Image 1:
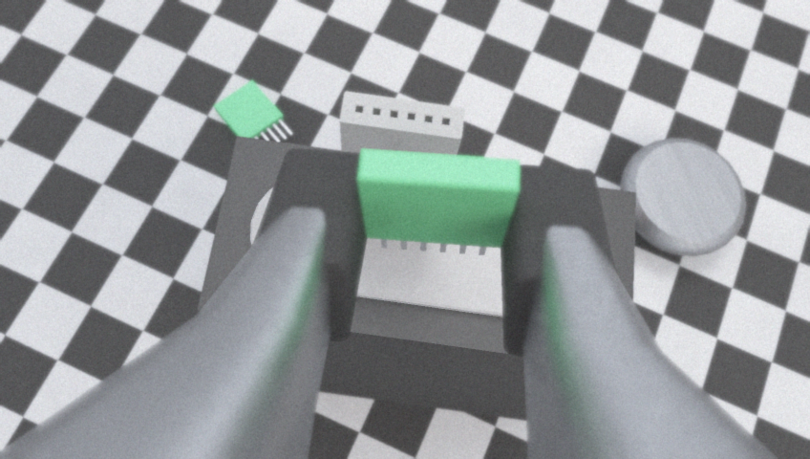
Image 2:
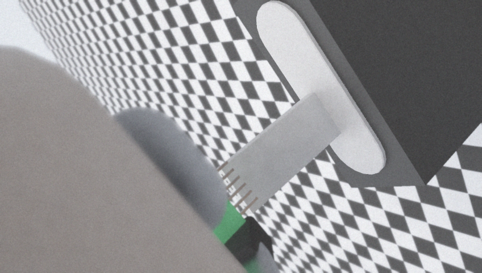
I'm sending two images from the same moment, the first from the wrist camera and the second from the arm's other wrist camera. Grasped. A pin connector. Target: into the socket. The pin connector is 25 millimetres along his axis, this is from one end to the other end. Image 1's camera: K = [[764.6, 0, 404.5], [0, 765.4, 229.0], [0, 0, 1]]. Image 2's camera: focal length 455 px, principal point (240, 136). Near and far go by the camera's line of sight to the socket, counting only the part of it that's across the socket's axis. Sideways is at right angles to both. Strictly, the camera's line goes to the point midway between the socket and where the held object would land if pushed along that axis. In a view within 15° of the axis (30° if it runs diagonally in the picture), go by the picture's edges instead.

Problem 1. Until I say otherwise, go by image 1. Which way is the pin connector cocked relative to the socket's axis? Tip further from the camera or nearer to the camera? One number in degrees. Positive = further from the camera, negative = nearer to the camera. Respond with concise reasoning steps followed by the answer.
Tip at (433, 248)
20 mm back along its center line: (437, 187)
If it were straight, that would be at (450, 189)
The difference has a component of 0.3 px further from the camera
At about 8.63 px/mm, that's 0.3 / 8.63 = 0.0 mm
Its back end leans asin(0.0 / 20) = 0° that way
Answer: 0

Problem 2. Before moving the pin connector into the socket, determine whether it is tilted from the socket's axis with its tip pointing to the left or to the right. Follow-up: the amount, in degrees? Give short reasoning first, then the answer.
Tip at (433, 248)
20 mm back along its center line: (437, 187)
If it were straight, that would be at (450, 189)
The difference has a component of 12.8 px to the left
At about 9.39 px/mm, that's 12.8 / 9.39 = 1.4 mm
Its back end leans asin(1.4 / 20) = 4° that way, so its tip points to the right
Answer: Right, 4 deg

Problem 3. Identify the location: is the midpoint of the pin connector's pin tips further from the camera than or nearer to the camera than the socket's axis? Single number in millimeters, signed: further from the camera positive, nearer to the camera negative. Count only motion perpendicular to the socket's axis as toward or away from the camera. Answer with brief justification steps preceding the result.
Image 1: tip at (433, 248), socket at (402, 114)
Image 2: tip at (242, 179), socket at (233, 191)
Let g be the gap along the axis, d the offset away from image 1's camera, and s the offset to the right in image 1
s ≈ 7.4 mm
In image 1 it looks -16.8 mm out along the axis: 0.48 g + 0.88 d - 0.06 s = -16.8
In image 2 it looks -3.7 mm out along the axis: 0.94 g + 0.32 d - 0.1 s = -3.7
Solving: g = 3.9 mm, d = -20.7 mm
Answer: -20.7

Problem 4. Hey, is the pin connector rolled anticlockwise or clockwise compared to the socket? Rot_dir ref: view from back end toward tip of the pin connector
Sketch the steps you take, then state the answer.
Across its tip, its midline runs from (382, 245) to (484, 252)
Matched to the socket, that would run from (382, 242) to (484, 254)
So it's rolled about 3° anticlockwise
Answer: Anticlockwise
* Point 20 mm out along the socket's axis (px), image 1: (411, 35)
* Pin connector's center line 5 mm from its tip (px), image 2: (229, 192)
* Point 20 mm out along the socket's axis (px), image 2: (185, 233)
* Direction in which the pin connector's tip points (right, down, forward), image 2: [0.67, -0.62, 0.40]
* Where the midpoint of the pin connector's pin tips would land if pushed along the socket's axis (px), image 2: (251, 171)
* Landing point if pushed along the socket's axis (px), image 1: (430, 257)
